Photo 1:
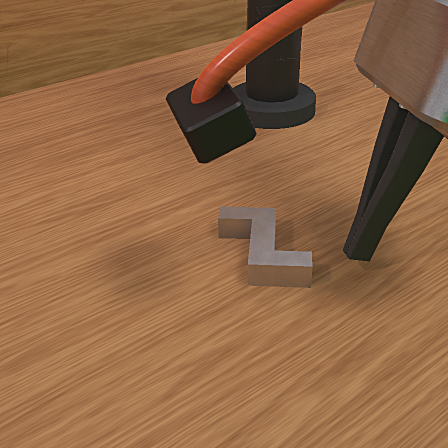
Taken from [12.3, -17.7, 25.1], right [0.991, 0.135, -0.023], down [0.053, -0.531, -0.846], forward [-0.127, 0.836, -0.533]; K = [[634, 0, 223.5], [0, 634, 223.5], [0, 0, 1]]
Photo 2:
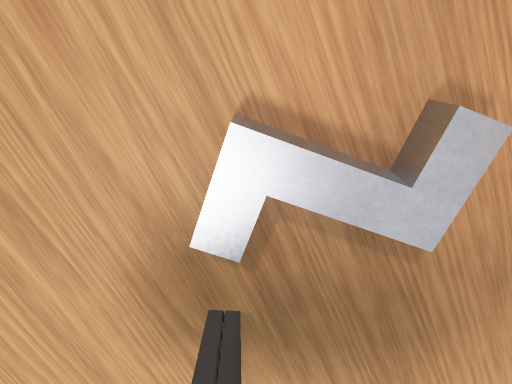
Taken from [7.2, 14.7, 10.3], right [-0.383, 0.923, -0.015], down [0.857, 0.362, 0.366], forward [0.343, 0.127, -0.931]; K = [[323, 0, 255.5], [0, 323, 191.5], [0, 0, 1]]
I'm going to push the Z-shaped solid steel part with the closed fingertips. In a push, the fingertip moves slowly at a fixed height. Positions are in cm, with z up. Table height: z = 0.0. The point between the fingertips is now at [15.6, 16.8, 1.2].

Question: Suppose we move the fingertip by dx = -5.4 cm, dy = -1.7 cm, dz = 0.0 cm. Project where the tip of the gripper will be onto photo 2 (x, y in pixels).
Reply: [235, 175]

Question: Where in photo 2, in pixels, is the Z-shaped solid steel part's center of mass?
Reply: [332, 181]

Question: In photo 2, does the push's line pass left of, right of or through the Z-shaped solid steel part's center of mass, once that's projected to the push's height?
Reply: Left of it

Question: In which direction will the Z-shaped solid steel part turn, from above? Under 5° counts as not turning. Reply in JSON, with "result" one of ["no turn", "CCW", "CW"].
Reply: {"result": "CW"}

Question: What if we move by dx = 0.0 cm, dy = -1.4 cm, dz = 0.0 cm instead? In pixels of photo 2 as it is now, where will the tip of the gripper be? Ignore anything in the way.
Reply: [186, 310]

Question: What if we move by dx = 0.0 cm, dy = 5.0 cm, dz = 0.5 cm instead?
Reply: [352, 375]
